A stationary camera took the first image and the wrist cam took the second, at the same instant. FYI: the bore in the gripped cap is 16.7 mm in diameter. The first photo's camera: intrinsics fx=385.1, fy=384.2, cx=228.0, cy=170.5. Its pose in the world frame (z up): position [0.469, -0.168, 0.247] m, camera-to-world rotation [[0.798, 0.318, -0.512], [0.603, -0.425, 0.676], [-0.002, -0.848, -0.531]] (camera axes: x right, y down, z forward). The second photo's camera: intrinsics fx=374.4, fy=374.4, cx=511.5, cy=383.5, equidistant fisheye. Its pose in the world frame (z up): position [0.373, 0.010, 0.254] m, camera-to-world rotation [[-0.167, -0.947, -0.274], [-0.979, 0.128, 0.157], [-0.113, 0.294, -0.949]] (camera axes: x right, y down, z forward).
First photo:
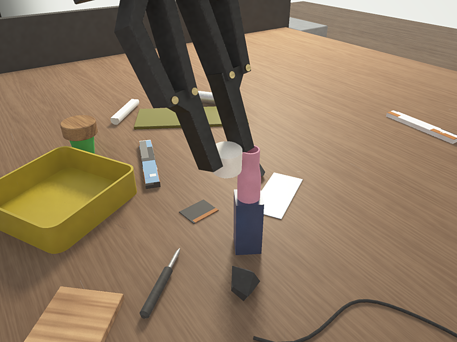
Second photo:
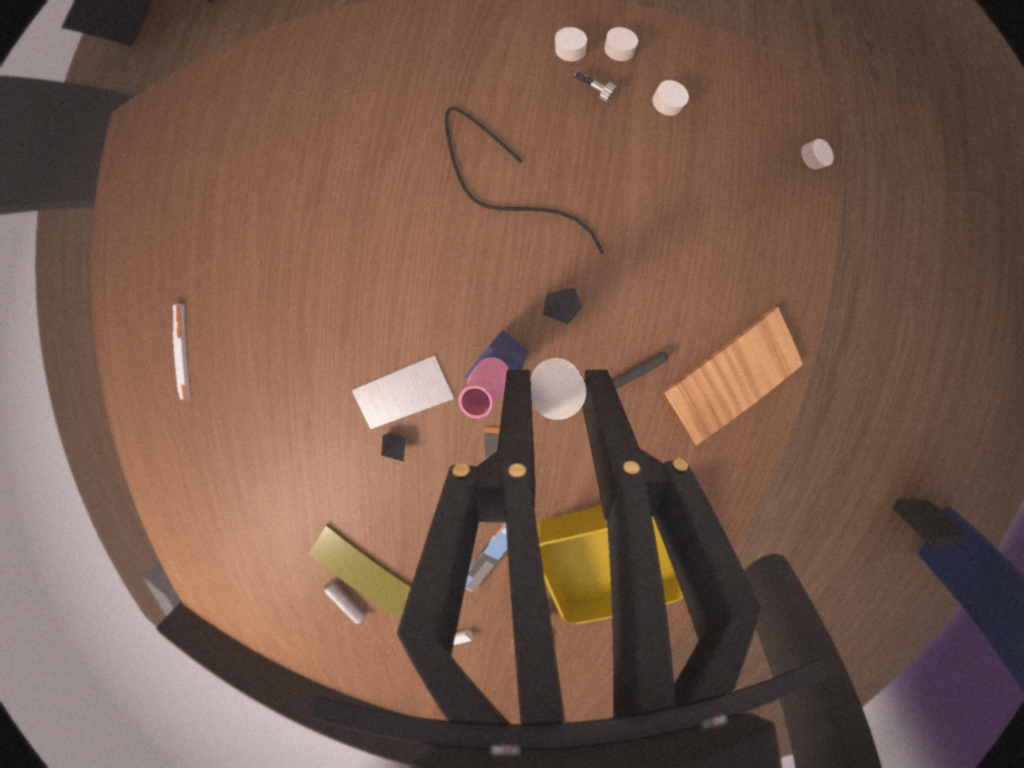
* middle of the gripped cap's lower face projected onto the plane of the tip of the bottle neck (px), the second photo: (555, 382)
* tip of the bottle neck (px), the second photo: (475, 402)
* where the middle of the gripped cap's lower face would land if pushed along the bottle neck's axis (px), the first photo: (226, 170)
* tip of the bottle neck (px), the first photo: (250, 149)
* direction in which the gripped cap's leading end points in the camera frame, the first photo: [-0.01, 0.79, 0.61]
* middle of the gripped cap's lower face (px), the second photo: (555, 383)
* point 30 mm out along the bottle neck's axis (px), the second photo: (459, 429)
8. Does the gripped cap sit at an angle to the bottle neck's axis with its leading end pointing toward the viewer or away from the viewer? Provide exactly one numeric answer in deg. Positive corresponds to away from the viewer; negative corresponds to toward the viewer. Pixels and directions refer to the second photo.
5
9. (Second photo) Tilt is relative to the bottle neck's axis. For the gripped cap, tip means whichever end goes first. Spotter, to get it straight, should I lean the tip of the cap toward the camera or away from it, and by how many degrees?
Toward the camera, 5°
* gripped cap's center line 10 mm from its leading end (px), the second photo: (557, 388)
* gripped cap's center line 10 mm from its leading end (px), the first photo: (226, 157)
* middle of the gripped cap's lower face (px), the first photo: (226, 169)
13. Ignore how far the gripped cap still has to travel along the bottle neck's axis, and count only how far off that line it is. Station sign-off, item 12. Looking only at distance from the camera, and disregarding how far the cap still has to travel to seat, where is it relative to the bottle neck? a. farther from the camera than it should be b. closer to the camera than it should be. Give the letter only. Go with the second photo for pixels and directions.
b
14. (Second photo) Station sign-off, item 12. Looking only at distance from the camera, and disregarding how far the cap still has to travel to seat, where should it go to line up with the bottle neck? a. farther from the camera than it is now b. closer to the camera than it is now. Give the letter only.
a
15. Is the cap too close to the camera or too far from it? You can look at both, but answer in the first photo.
Too close
